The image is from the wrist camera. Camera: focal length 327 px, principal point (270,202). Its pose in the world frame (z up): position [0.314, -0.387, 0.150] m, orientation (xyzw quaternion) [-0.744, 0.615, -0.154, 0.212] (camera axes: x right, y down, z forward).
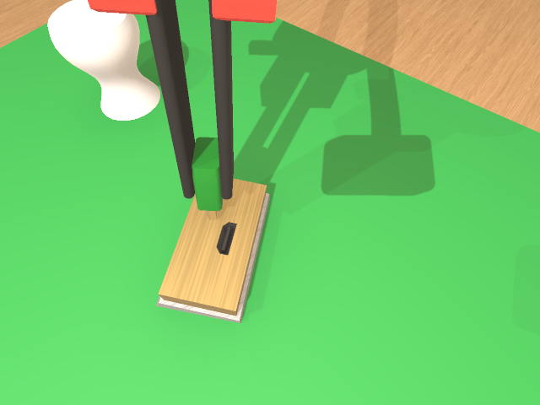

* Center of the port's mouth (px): (226,237)
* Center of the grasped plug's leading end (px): (212,207)
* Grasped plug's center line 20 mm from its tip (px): (209,178)
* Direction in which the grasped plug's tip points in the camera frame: [-0.09, 0.59, 0.80]
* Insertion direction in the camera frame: [-0.07, 0.49, 0.87]
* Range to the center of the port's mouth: 14.7 cm
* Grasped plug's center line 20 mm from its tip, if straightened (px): (208,183)
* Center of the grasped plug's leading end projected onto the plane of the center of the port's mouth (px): (212,209)

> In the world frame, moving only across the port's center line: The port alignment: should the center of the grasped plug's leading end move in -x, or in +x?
-x

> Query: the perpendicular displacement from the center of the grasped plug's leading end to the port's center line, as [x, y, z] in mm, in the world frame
[-12.2, -9.5, -0.9]

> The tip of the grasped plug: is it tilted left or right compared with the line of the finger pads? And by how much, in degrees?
1° left

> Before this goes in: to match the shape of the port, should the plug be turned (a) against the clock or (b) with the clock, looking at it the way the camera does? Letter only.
b

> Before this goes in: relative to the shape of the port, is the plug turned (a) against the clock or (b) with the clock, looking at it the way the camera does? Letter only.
a

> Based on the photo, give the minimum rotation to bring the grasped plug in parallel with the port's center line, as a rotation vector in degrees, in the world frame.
[0, -7, -1]

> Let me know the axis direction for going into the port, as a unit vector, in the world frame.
[0.00, 0.10, -1.00]

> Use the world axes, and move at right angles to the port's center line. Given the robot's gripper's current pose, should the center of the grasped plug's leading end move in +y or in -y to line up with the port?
-y

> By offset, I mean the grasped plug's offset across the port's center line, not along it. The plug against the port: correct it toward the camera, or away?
toward the camera

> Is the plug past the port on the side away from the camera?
Yes

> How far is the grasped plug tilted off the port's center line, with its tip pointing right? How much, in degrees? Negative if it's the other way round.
-3

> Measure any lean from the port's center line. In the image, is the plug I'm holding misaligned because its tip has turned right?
No

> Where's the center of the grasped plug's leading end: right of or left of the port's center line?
Left

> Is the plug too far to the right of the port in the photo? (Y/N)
N

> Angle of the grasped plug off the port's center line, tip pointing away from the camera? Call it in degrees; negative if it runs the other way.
-7

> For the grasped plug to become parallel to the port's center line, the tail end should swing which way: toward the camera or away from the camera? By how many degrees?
7° toward
